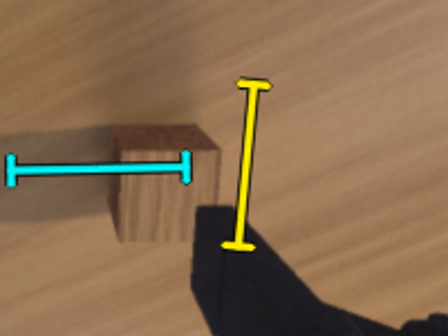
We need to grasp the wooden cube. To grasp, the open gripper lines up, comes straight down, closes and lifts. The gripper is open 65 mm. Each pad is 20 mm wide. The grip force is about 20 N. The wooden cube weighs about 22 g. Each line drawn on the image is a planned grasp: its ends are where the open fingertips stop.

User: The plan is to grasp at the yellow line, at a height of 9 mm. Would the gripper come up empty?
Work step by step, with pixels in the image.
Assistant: Open fingertips: [253, 84] and [238, 246]
Way in: clear.
Between the pads: nothing. They close 7 mm to the side of it.
Answer: Yes.
